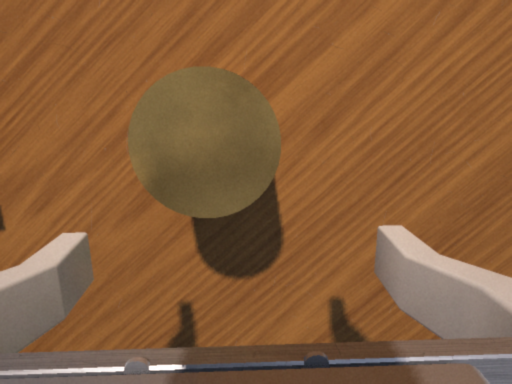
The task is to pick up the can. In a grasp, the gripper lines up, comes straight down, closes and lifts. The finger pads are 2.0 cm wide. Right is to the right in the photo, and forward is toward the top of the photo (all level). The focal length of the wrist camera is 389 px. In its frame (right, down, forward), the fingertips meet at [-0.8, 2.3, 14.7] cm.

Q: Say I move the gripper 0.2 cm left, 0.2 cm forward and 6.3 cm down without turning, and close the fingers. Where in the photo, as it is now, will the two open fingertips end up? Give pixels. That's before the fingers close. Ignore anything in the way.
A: [130, 202] and [333, 198]

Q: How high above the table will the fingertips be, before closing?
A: 9.1 cm

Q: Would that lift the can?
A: No

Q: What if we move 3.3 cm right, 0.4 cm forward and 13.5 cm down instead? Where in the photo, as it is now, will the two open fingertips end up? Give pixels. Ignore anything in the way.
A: [207, 167] and [359, 164]

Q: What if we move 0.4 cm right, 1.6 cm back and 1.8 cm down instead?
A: [118, 273] and [367, 266]

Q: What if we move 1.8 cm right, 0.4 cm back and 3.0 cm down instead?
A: [157, 236] and [392, 231]

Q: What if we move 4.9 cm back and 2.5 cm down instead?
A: [122, 329] and [350, 322]

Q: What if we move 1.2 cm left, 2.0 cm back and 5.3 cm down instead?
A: [109, 248] and [316, 243]

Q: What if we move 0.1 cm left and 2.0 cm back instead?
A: [95, 304] and [369, 297]

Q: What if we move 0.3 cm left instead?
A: [81, 257] and [367, 250]
